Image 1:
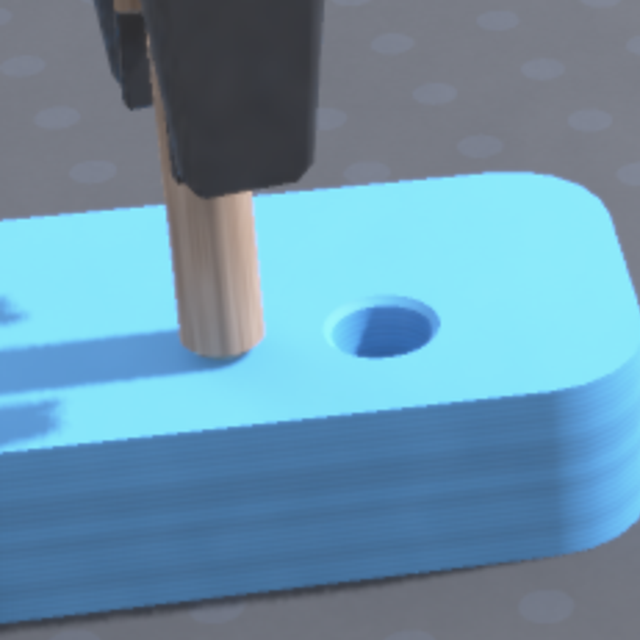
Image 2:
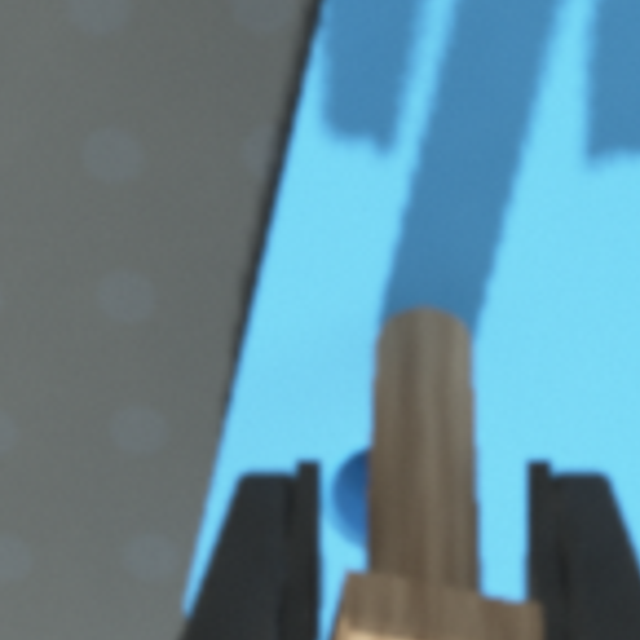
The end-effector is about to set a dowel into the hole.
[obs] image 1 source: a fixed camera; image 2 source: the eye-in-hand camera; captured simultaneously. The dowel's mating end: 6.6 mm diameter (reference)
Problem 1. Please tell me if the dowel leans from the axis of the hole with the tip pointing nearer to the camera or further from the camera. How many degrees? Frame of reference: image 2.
nearer, 1°
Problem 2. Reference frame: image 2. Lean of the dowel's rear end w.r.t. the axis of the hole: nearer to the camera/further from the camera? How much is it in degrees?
further, 1°
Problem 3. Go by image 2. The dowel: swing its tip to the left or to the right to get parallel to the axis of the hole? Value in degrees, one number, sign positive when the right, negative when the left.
2
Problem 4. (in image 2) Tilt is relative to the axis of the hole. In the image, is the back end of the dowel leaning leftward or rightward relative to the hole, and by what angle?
Rightward, 2°
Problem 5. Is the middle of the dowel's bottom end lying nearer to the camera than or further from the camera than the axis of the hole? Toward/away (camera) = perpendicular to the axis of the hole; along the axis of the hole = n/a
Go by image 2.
nearer
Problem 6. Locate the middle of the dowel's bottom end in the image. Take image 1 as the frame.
(223, 343)
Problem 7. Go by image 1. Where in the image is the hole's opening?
(381, 326)
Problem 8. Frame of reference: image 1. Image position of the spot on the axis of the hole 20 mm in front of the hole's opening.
(362, 102)
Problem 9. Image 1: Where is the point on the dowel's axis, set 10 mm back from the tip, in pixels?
(211, 230)
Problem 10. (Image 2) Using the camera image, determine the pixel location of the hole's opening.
(388, 498)
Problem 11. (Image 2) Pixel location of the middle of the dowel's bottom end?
(423, 343)
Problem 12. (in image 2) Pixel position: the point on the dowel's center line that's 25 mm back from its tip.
(423, 592)
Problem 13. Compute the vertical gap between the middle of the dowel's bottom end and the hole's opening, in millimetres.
0.3 mm
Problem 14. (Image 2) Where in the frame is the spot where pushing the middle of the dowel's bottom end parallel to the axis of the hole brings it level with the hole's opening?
(423, 341)
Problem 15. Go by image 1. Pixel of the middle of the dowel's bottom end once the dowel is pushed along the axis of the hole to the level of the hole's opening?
(223, 346)
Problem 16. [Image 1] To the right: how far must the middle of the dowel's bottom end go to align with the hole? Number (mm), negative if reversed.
12.4
